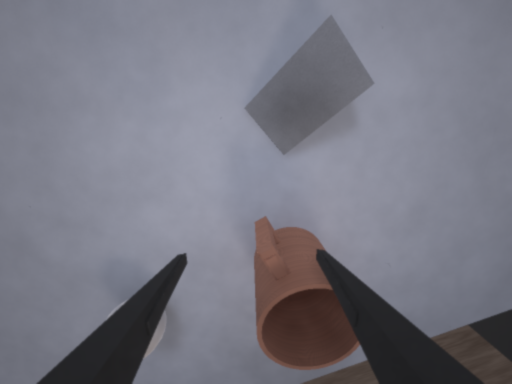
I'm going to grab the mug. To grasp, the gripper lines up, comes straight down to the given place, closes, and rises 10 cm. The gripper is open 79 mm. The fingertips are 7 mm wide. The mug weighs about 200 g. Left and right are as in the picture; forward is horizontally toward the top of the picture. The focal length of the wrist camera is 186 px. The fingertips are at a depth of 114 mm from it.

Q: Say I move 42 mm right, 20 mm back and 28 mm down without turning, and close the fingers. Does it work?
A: Yes.

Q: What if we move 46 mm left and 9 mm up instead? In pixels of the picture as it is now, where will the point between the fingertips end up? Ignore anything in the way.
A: (170, 267)

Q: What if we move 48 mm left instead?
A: (173, 257)

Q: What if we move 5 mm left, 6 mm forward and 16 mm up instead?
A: (243, 265)

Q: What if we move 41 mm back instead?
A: (252, 308)
